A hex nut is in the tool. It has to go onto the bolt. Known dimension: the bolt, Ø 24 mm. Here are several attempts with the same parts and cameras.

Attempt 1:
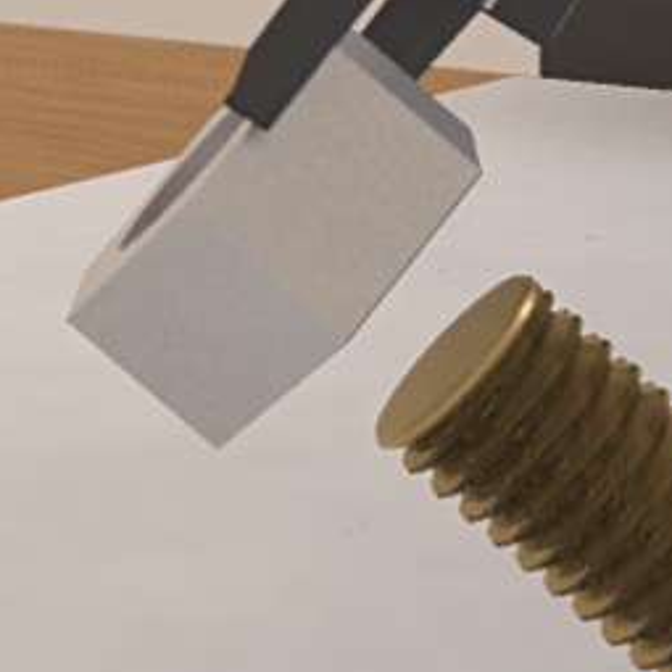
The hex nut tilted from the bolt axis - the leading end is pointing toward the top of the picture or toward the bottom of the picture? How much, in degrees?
0.0 degrees
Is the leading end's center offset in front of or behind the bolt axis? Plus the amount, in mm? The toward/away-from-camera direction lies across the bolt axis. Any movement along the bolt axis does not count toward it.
2.0 mm behind
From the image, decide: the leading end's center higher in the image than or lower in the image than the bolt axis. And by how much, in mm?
1.4 mm lower
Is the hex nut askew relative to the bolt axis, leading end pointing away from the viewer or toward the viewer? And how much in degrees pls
0.0 degrees
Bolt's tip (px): x=448, y=356
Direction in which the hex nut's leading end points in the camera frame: [0.76, 0.65, -0.01]

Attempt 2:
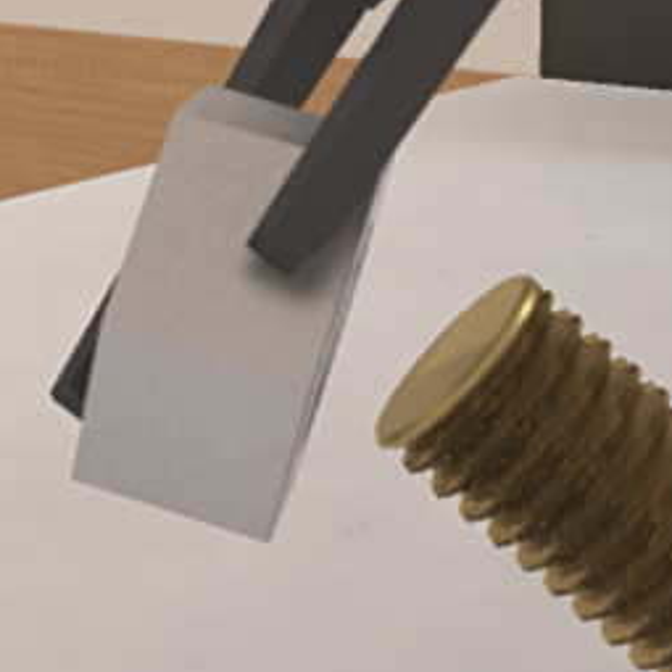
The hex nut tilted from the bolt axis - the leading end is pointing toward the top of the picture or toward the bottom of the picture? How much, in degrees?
24.1 degrees up
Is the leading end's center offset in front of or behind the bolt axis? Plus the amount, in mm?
7.8 mm in front
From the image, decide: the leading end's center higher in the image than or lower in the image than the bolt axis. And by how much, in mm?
5.9 mm lower
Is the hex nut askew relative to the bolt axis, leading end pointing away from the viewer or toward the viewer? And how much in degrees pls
11.0 degrees toward
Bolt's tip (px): x=448, y=356
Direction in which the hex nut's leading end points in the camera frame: [0.93, 0.29, -0.24]

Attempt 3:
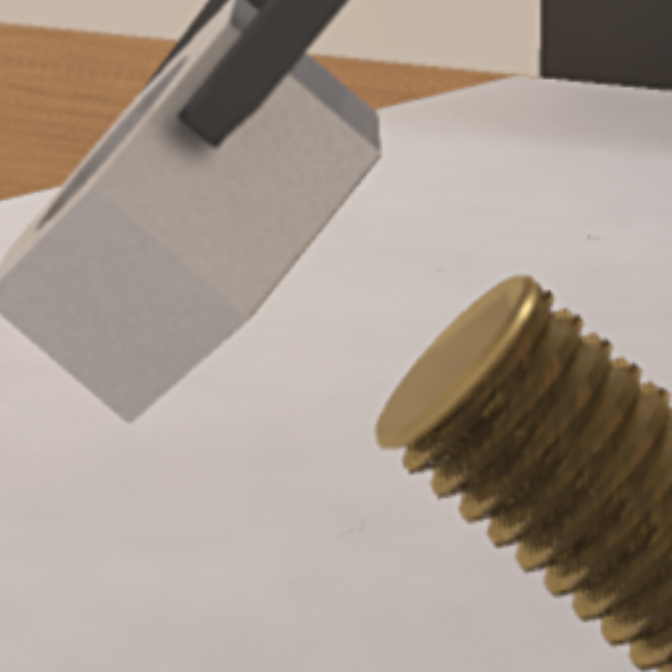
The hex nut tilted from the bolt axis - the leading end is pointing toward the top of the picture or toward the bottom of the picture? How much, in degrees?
0.0 degrees
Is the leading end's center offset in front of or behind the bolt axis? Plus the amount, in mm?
9.9 mm behind
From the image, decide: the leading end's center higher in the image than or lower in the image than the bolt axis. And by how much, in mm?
5.9 mm lower
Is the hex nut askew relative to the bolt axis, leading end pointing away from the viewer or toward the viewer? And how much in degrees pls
0.0 degrees
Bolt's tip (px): x=448, y=356
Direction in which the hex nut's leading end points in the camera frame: [0.76, 0.65, -0.01]

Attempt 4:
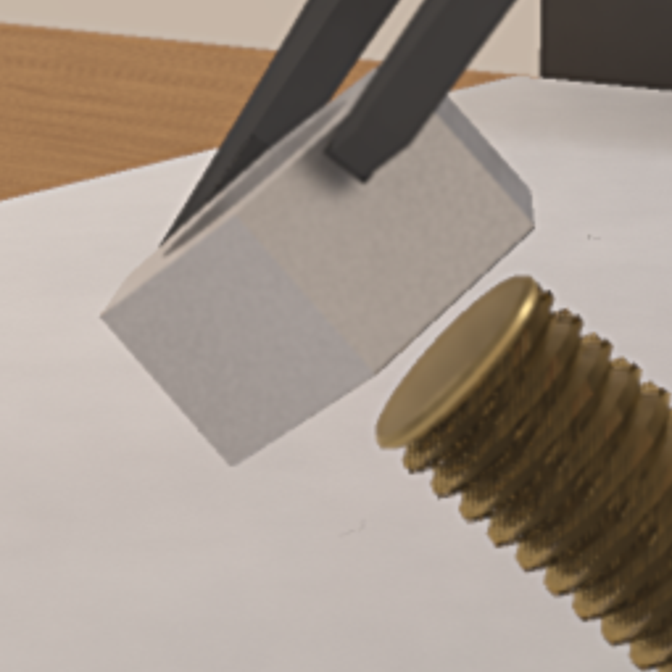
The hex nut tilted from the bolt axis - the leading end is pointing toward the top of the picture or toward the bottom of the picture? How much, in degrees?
8.2 degrees down
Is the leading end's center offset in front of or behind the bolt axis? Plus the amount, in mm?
1.4 mm behind
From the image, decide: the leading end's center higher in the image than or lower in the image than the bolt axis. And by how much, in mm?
2.0 mm lower
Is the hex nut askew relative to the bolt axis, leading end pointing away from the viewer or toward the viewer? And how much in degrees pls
2.5 degrees toward
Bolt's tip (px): x=448, y=356
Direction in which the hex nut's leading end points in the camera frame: [0.66, 0.75, -0.03]

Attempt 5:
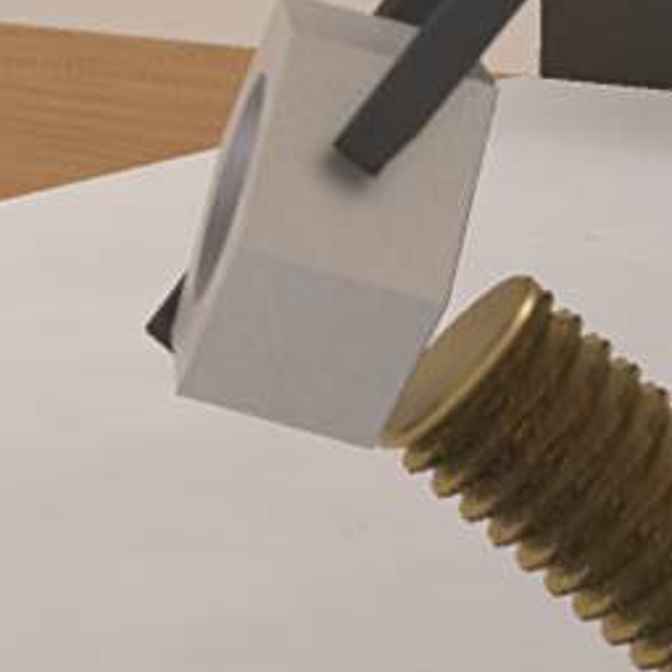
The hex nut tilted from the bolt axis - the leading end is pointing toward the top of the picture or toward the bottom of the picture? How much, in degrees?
24.8 degrees up
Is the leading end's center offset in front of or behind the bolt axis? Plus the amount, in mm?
1.1 mm in front
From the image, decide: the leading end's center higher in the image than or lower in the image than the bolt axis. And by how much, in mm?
7.0 mm higher
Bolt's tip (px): x=448, y=356
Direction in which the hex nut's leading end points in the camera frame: [0.96, 0.27, -0.06]

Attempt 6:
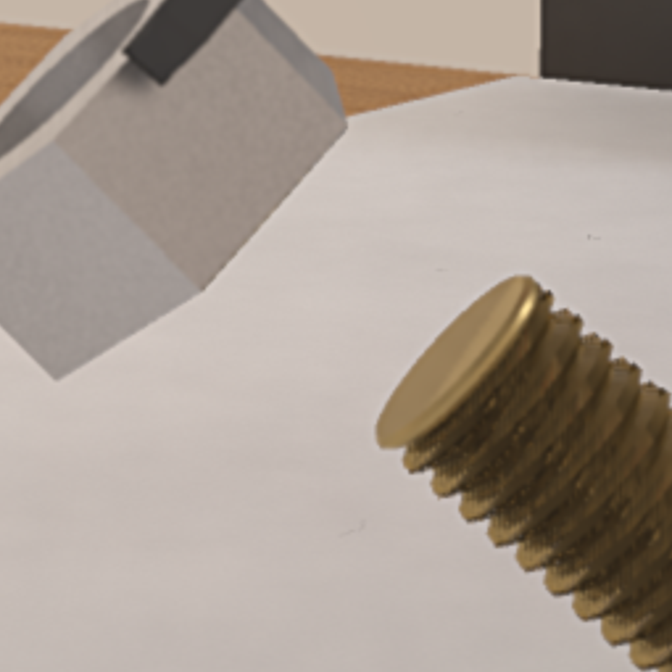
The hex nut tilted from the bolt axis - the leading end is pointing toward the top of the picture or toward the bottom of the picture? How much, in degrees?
5.0 degrees down
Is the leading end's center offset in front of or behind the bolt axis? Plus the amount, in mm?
2.7 mm in front
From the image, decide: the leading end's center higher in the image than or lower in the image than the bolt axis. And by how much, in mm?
6.4 mm lower
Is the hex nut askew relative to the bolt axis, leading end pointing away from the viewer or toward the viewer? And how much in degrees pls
6.9 degrees away
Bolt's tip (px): x=448, y=356
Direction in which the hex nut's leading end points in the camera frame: [0.71, 0.70, 0.12]

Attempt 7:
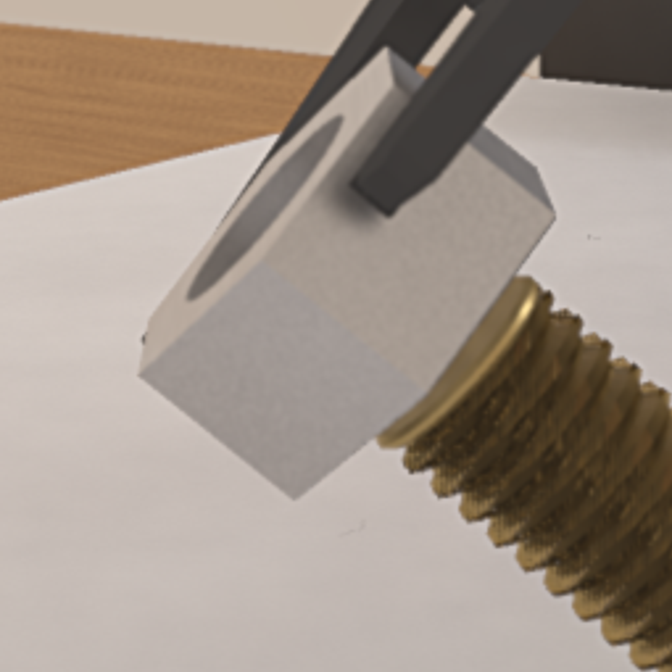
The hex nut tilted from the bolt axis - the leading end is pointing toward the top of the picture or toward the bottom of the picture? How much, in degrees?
1.7 degrees up
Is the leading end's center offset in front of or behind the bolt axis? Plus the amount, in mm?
0.0 mm
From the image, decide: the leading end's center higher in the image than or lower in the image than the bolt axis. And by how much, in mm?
0.1 mm lower
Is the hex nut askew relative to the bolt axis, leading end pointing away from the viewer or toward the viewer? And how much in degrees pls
0.9 degrees away
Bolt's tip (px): x=448, y=356
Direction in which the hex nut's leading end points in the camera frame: [0.78, 0.63, 0.00]

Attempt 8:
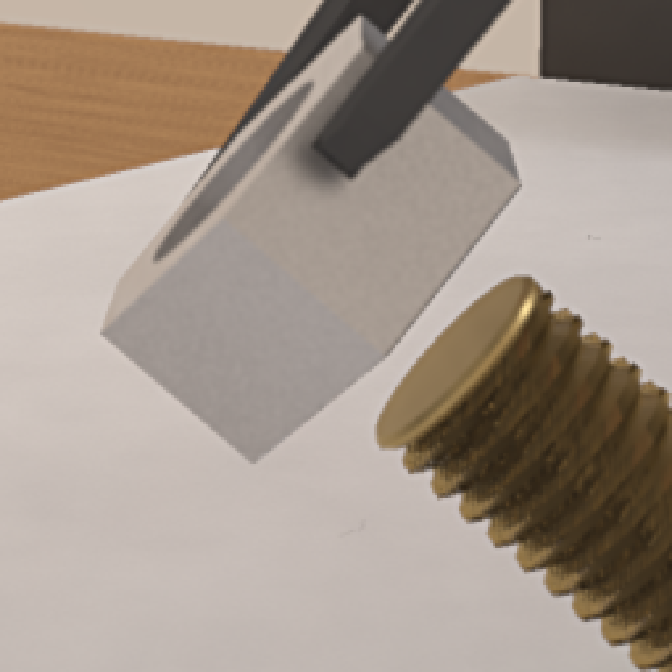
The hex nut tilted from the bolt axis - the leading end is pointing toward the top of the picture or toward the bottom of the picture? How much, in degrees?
0.0 degrees
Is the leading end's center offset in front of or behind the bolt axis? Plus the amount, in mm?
0.0 mm
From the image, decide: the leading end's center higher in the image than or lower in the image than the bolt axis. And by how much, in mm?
0.0 mm
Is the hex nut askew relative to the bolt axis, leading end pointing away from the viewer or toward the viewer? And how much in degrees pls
0.0 degrees
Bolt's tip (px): x=448, y=356
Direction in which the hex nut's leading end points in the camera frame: [0.76, 0.65, -0.01]
